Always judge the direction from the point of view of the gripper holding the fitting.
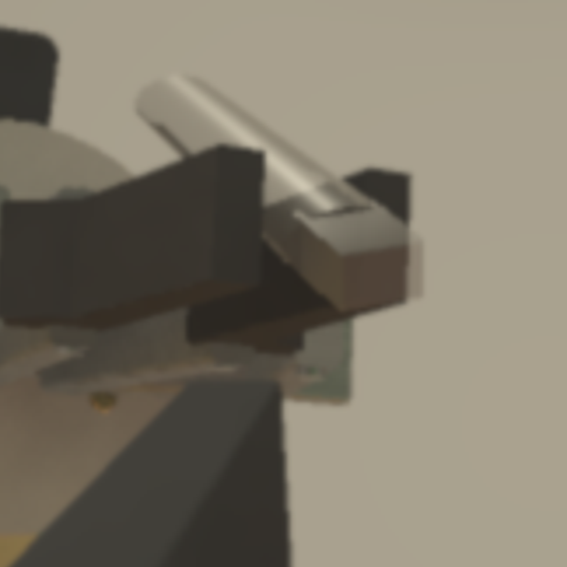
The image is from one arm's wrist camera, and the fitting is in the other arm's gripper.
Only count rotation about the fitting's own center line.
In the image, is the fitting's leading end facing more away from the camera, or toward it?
Toward
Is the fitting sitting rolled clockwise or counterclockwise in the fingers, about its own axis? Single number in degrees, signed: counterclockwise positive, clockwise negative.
-16
